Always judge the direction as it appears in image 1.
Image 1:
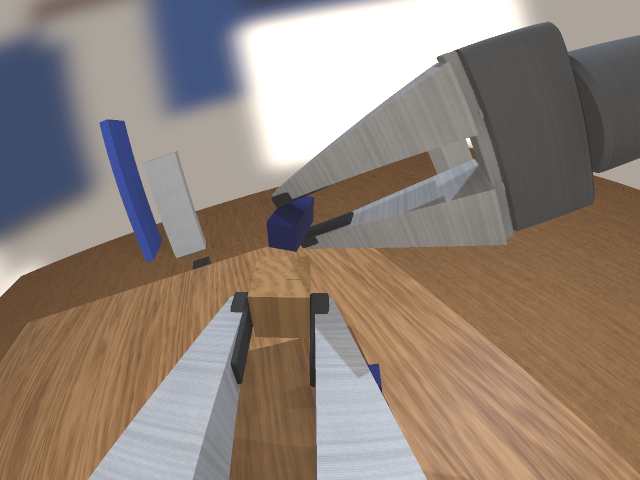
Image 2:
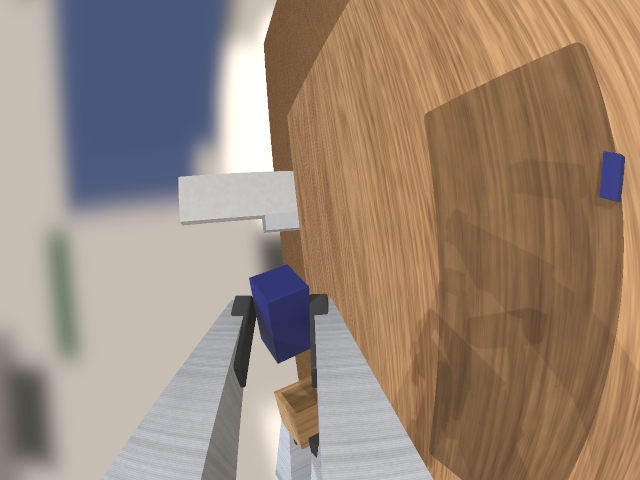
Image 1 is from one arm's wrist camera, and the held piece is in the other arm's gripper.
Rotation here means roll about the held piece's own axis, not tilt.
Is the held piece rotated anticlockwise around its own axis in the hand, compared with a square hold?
no

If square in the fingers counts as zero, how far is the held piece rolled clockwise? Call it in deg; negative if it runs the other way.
30.7
